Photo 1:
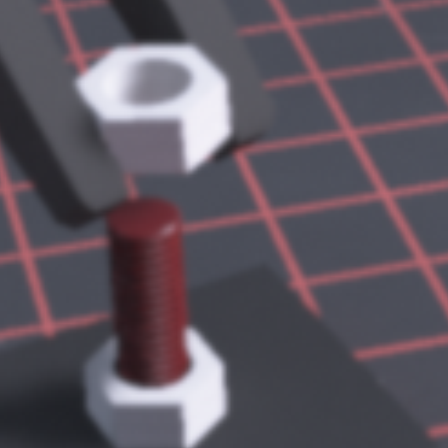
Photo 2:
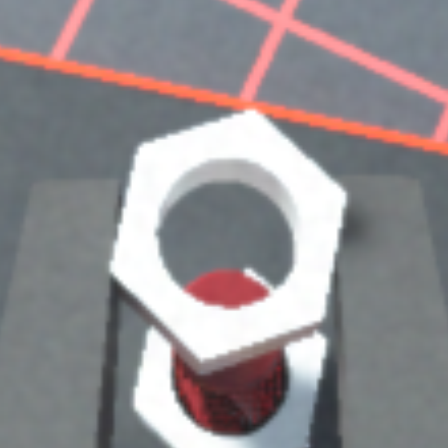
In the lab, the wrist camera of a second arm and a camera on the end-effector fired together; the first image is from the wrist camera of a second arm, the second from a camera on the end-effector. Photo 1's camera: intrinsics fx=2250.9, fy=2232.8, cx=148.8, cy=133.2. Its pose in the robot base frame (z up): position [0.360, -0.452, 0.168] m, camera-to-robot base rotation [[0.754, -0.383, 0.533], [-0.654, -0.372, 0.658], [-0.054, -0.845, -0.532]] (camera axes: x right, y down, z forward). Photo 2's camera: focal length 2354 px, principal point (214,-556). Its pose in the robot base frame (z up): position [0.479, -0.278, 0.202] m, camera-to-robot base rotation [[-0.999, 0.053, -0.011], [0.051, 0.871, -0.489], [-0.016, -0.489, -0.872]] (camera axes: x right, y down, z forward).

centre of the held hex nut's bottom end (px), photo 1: (155,138)
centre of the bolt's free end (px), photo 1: (143,215)
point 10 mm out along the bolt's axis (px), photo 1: (137,134)
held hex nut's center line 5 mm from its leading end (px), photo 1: (150,97)
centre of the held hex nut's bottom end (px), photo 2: (225,252)
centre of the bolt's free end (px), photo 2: (227,330)
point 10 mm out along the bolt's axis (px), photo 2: (225,304)
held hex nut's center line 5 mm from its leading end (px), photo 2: (228,237)
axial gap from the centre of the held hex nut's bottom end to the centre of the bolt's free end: 11 mm
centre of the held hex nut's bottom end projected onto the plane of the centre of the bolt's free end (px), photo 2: (227,283)
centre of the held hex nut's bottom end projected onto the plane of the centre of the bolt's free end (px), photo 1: (160,227)
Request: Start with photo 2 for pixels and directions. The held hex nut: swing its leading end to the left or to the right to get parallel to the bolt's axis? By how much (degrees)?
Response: 3° right
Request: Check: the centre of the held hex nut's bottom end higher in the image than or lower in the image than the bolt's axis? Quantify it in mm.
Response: 3 mm higher
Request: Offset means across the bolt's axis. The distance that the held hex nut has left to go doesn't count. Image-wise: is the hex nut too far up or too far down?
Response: Too far up
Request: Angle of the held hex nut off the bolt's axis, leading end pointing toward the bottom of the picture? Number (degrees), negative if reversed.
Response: 0
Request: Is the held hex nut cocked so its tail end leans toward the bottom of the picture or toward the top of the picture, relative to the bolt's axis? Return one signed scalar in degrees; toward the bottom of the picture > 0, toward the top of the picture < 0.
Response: 0
